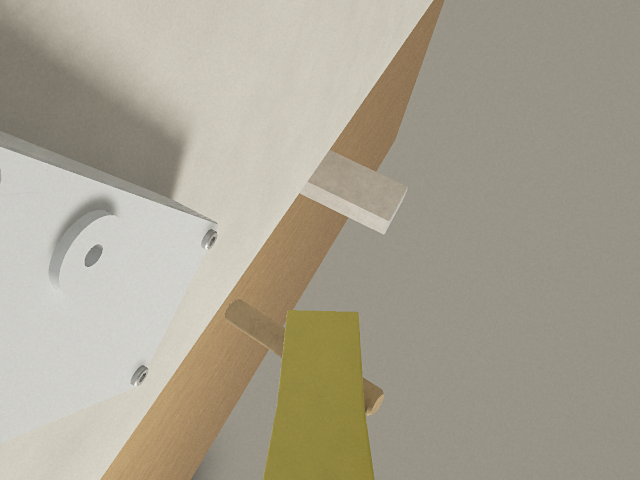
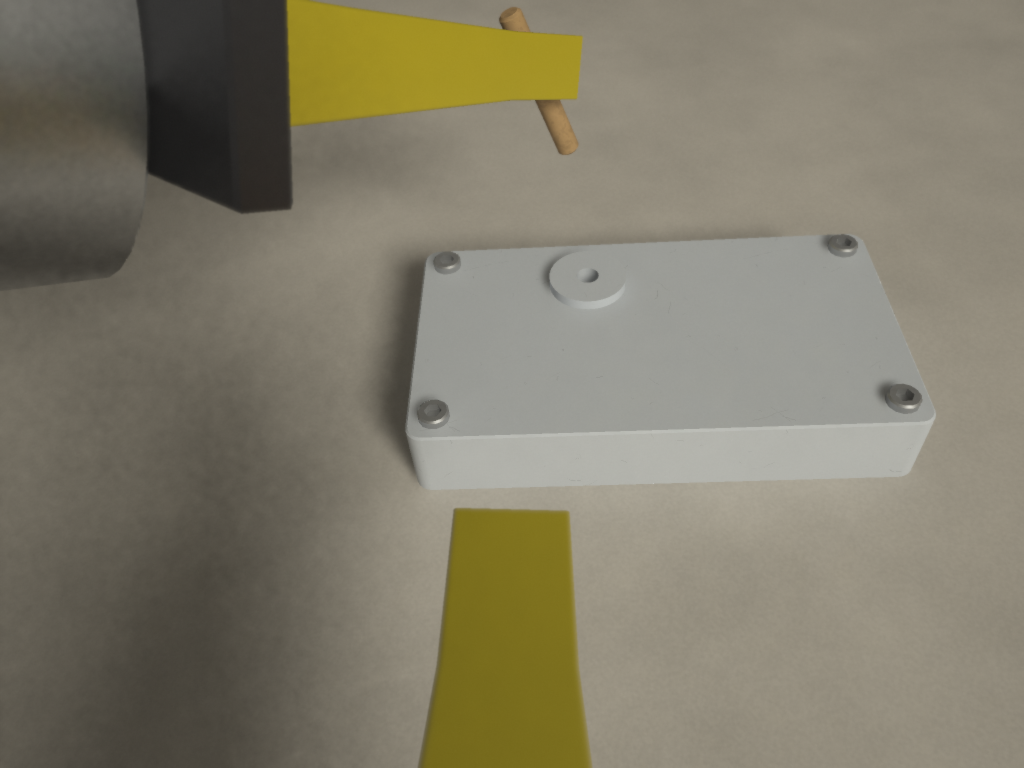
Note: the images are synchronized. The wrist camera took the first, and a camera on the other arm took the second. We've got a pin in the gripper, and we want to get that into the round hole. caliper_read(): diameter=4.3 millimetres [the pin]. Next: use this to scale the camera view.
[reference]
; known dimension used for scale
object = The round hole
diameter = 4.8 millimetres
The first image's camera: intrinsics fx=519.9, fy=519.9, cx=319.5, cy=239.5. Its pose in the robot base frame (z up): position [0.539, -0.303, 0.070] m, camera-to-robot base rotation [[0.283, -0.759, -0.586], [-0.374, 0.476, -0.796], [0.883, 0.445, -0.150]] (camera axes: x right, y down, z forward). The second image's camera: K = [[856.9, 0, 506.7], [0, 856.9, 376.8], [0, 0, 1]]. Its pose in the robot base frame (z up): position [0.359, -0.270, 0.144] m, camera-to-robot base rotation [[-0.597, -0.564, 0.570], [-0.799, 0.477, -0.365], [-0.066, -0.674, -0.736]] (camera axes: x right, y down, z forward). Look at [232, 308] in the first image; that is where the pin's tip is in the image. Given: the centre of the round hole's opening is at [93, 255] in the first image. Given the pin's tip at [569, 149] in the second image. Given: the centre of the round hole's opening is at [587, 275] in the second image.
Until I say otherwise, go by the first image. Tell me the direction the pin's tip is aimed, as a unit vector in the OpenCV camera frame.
[-0.78, -0.40, 0.48]
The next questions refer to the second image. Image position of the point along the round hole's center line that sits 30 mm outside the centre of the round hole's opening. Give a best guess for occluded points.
[588, 157]
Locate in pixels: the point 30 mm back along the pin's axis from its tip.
[508, 12]
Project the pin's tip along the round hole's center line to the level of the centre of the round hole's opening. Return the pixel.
[570, 263]
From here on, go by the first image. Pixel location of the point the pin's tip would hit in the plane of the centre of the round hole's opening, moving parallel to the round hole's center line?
[93, 233]
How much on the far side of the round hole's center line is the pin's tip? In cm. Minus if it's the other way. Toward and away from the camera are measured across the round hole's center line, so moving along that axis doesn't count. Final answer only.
-0.42
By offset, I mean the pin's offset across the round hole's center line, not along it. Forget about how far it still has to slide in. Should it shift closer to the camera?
No
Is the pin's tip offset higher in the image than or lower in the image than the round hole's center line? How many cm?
higher, 0.34 cm
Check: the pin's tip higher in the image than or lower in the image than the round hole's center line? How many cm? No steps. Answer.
higher, 0.34 cm
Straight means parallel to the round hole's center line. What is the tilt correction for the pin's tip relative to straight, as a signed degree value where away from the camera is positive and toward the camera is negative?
-19°
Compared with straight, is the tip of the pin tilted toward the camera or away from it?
The tip is tilted 19° away from the camera.
